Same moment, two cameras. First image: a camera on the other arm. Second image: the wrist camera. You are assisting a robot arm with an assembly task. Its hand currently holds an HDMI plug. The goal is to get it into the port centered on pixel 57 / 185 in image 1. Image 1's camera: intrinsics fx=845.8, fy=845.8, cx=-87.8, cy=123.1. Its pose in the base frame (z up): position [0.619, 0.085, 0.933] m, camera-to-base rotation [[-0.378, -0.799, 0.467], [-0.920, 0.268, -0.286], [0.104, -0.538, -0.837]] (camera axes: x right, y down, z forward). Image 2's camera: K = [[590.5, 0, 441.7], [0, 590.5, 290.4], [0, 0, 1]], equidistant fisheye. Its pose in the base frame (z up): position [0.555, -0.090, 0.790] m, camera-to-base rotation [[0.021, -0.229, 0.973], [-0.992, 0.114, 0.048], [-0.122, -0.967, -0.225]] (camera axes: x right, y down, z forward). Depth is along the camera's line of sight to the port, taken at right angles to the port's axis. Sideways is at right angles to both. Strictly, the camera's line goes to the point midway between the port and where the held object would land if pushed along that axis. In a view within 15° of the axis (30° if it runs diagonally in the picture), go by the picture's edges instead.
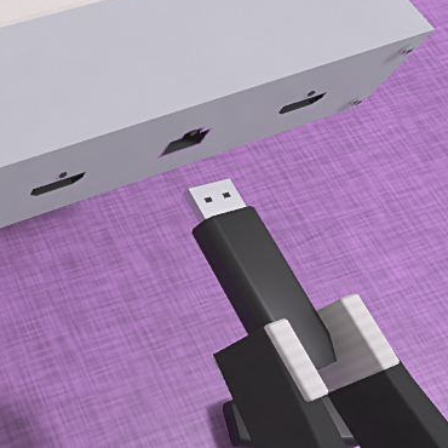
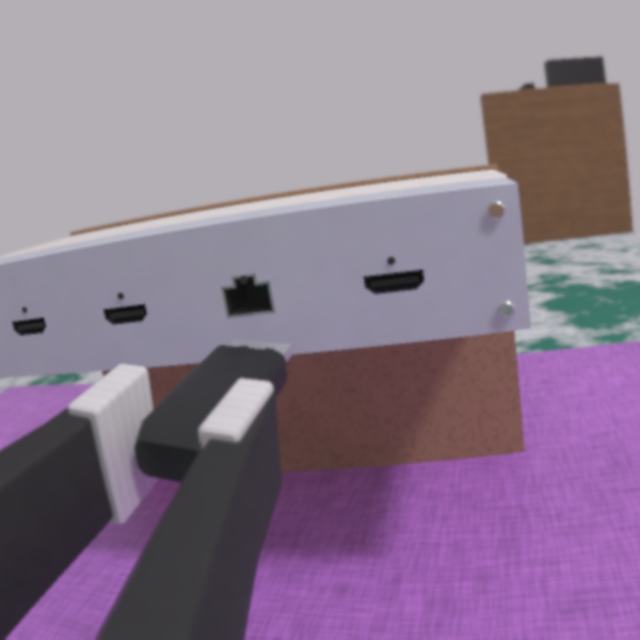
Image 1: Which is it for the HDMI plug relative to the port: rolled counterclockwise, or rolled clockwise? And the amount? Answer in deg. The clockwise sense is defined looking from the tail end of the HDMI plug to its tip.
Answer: clockwise, 10.5°
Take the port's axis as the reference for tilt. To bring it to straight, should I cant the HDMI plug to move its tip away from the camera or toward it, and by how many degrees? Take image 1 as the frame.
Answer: Tip away from the camera, 1.8°
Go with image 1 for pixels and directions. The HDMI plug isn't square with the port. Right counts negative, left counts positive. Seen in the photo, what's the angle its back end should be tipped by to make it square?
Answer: -2.7°
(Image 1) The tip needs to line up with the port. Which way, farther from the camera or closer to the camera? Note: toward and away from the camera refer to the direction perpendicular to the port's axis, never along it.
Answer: closer
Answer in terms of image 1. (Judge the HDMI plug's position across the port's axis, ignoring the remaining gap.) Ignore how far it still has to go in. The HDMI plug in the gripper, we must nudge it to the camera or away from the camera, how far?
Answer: To the camera, 30.0 mm.
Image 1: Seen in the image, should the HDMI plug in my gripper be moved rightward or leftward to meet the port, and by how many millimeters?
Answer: Leftward, 30.0 mm
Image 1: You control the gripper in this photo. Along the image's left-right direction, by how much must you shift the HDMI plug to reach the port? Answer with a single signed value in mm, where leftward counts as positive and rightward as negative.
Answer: +30.0 mm
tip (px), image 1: (203, 186)
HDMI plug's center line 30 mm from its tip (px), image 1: (266, 295)
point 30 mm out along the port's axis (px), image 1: (120, 299)
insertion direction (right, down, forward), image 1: [-0.38, -0.80, 0.47]
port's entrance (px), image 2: (125, 314)
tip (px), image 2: (263, 350)
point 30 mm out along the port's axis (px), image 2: (60, 350)
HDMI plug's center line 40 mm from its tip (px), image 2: (192, 435)
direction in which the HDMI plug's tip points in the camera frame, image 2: [0.04, -0.28, 0.96]
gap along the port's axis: 8.9 mm
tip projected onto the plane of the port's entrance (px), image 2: (274, 338)
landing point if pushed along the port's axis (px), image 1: (185, 158)
